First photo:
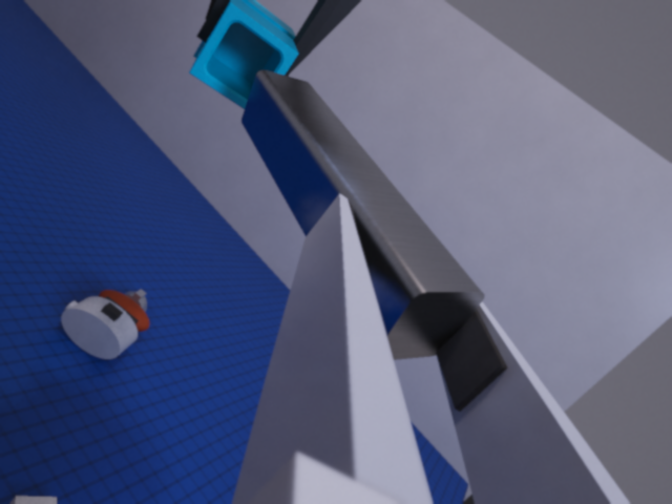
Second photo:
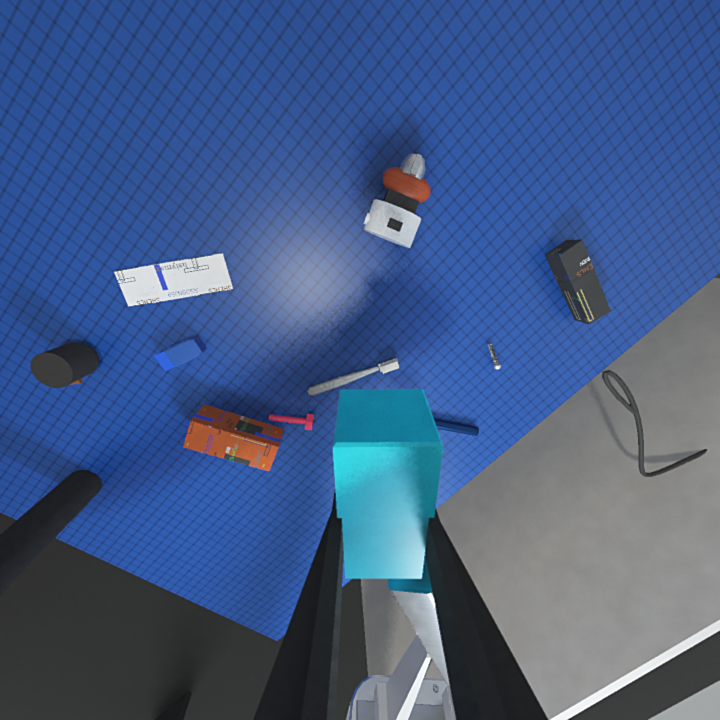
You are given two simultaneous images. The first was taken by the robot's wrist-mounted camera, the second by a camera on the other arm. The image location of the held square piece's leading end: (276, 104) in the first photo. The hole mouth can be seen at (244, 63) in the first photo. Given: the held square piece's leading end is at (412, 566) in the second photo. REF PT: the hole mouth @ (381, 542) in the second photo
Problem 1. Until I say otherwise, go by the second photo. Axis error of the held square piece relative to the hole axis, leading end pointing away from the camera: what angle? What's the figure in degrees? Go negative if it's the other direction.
-5
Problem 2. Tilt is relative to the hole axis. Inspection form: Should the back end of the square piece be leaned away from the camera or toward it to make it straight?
The back end should be leaned 5° toward the camera.
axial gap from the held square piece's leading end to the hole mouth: 20.9 mm
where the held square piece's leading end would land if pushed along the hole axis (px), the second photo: (415, 538)
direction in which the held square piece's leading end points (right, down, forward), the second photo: [-0.36, -0.84, -0.41]
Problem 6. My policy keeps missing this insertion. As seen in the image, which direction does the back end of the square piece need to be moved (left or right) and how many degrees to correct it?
Left, 20 degrees
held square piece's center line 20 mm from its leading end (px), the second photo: (423, 587)
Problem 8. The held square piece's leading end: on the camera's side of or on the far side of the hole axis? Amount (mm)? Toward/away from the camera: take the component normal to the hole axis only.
4.7 mm to the far side
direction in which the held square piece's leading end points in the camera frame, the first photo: [-0.40, -0.65, 0.65]
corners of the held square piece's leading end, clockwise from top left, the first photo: (258, 68), (313, 83), (292, 136), (239, 125)
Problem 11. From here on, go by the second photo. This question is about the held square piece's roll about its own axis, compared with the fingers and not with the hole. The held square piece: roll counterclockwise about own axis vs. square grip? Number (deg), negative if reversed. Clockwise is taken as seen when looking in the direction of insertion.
+15
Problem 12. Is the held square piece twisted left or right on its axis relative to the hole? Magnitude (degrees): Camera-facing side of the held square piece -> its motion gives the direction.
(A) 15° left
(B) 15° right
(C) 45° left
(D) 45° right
A
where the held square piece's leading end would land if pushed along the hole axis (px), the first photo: (274, 91)
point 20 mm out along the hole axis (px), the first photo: (243, 74)
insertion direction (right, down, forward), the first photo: [-0.14, -0.51, 0.85]
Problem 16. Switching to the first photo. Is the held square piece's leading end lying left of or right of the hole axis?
right
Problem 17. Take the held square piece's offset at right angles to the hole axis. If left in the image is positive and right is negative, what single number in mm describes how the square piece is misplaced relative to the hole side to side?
-11.4 mm
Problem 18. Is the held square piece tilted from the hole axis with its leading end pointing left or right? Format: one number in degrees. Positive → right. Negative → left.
-15
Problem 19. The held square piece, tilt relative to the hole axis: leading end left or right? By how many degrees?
15° left
